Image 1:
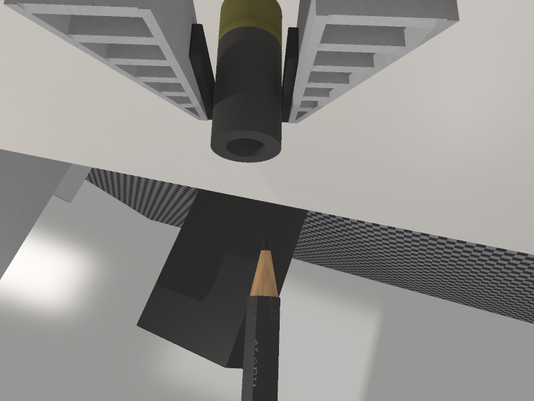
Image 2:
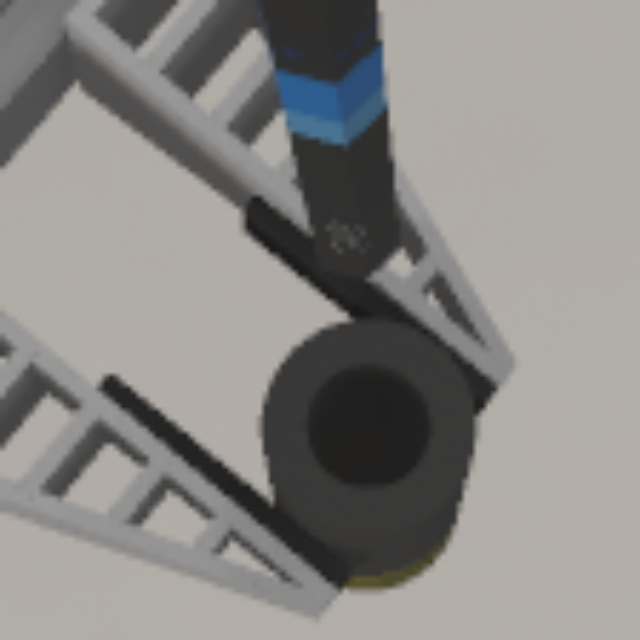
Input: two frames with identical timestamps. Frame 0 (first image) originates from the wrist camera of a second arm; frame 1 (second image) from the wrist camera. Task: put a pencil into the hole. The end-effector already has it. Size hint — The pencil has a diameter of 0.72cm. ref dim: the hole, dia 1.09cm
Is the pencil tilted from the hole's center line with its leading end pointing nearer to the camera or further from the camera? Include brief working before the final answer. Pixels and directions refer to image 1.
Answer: Leading end at [266, 236]
30 mm back along its center line: [260, 384]
If it were straight, that would be at [263, 383]
The difference has a component of 0.9 px nearer to the camera
At about 1.07 px/mm, that's 0.9 / 1.07 = 0.8 mm
Its back end leans asin(0.8 / 30) = 2° that way, so its leading end points further from the camera
=> further
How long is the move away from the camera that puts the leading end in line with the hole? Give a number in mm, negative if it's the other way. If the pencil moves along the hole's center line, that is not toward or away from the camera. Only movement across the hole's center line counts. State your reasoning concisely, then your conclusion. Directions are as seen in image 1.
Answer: Leading end at [266, 236], hole at [246, 148]
Gap along the axis ≈ 25.0 mm
Pushed straight in, it lands at [268, 138]
Its miss has a component of 10.1 px nearer to the camera
Scale that way ≈ 1.79 px/mm
Offset = 10.1 / 1.79 = 5.6 mm
=> 5.6
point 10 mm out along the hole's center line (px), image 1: [244, 183]
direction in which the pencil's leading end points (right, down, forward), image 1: [0.04, -0.94, 0.33]
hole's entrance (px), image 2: [368, 425]
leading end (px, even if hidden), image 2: [360, 273]
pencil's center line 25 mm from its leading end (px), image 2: [348, 197]
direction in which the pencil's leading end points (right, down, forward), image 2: [0.03, 0.24, 0.97]
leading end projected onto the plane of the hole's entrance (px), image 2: [360, 334]
